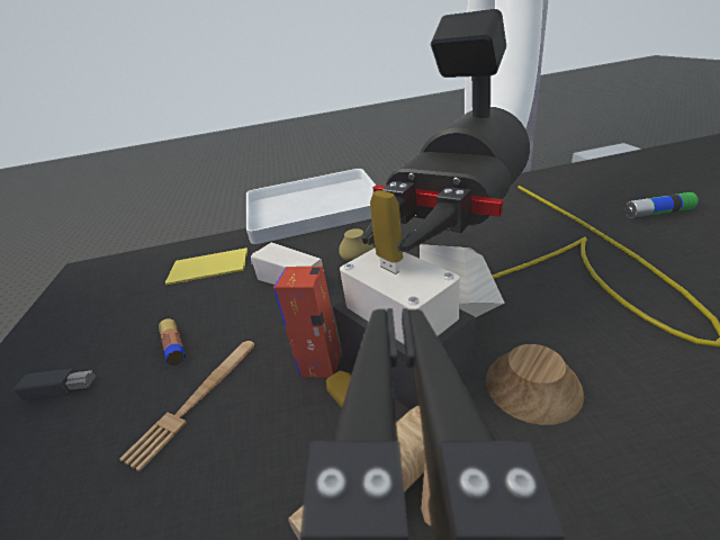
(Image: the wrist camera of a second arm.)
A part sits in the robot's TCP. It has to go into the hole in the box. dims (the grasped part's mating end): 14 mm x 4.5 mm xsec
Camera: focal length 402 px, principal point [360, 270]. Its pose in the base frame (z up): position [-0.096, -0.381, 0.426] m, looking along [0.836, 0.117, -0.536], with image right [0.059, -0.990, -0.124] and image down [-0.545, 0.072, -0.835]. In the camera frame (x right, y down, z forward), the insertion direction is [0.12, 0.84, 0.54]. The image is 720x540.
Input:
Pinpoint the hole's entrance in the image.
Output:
[390, 268]

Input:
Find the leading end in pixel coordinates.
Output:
[390, 268]

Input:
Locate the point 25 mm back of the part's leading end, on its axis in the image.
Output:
[387, 233]

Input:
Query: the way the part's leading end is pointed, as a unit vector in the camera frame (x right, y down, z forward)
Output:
[0.13, 0.83, 0.54]

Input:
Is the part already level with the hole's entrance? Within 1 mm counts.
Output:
yes

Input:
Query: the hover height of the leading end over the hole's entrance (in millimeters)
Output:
0.2

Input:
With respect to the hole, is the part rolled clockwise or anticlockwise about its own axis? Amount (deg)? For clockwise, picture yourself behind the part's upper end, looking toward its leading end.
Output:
0°

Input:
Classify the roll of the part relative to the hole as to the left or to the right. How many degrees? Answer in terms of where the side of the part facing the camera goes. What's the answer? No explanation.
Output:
0°

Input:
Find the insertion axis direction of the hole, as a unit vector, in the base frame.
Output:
[0.00, 0.00, -1.00]

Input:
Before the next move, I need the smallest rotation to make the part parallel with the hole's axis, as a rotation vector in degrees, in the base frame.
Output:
[0, 0, 0]

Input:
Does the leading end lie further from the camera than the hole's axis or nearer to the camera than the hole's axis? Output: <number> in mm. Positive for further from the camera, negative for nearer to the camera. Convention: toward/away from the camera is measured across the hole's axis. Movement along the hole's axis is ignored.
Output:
0.1

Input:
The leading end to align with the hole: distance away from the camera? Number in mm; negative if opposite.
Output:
-0.1

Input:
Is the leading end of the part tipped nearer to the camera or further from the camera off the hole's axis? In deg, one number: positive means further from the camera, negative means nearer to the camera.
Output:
0

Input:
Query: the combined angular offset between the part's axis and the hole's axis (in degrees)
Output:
0
